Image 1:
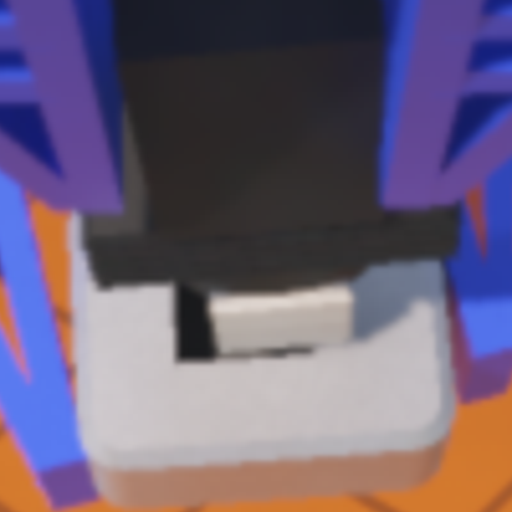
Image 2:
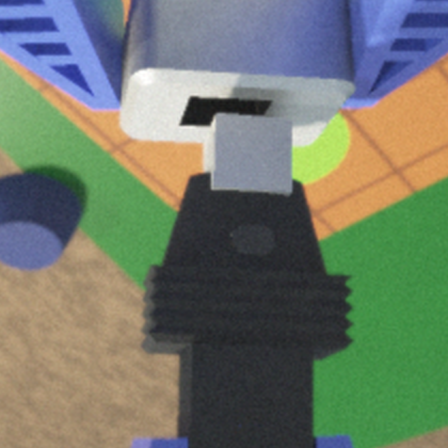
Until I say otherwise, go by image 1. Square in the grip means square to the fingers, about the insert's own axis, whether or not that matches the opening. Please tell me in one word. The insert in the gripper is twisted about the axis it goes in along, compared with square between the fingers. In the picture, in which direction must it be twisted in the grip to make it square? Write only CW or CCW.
CW
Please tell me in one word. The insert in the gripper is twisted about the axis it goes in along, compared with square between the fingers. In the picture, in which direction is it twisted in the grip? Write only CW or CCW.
CCW
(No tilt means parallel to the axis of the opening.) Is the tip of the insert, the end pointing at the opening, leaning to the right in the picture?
Yes
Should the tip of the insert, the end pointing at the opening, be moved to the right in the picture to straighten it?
No
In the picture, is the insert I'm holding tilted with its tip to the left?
No
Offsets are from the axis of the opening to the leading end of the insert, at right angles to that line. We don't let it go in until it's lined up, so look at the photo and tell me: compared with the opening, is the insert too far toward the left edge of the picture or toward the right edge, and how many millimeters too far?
Toward the right edge, 3.5 mm
